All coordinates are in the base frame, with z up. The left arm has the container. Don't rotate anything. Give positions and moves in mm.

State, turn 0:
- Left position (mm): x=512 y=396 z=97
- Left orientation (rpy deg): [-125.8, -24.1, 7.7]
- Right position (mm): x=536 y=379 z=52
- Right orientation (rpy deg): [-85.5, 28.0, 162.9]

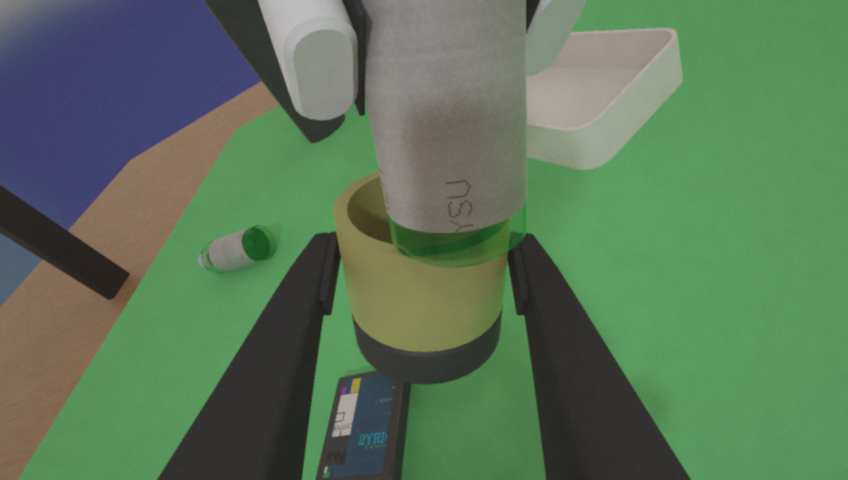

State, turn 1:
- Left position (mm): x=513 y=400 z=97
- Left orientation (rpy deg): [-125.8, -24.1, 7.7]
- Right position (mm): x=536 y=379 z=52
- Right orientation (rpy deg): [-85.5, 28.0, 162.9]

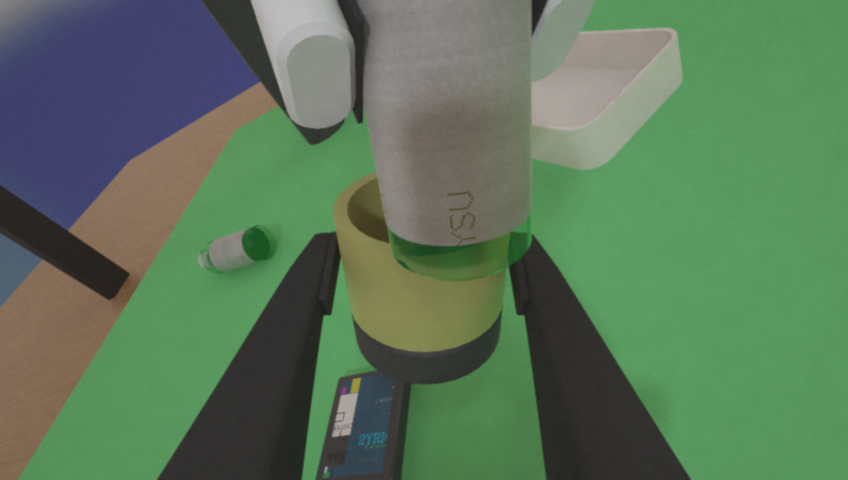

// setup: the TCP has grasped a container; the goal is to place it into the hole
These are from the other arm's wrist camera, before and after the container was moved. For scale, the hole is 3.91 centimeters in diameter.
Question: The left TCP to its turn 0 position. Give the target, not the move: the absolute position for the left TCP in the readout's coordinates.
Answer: x=512 y=396 z=97

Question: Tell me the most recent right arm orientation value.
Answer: [-85.5, 28.0, 162.9]
